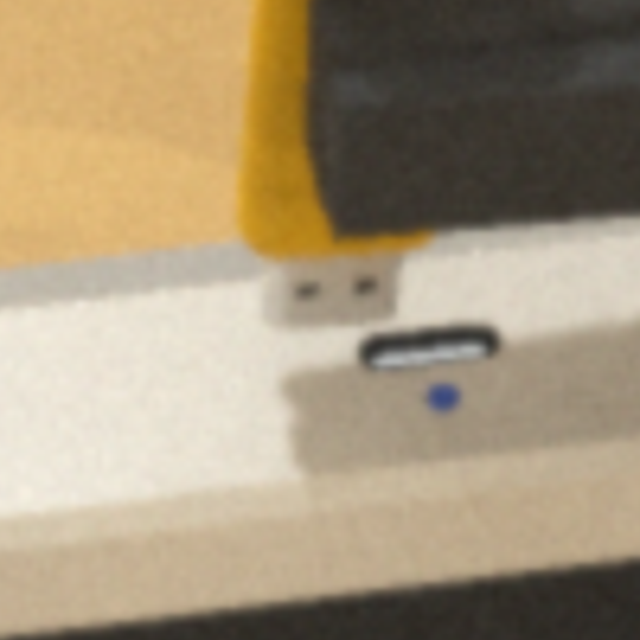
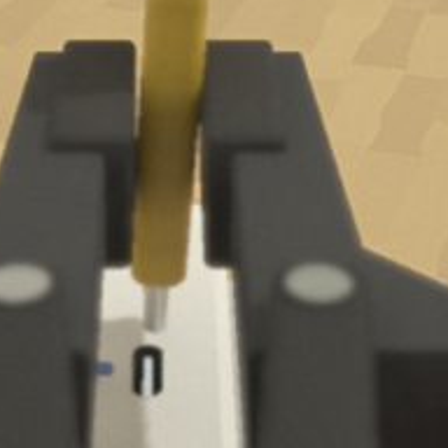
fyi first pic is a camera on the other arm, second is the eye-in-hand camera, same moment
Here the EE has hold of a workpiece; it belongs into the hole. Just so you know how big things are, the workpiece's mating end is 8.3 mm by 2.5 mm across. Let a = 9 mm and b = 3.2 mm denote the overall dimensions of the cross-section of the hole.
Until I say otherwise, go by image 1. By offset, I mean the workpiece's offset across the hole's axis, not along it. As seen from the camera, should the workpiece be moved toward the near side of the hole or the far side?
far

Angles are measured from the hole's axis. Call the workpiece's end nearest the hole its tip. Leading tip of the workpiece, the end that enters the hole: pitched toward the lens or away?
Toward the lens

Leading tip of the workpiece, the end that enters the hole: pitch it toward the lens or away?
Away

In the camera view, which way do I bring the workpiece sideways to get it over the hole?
To the right
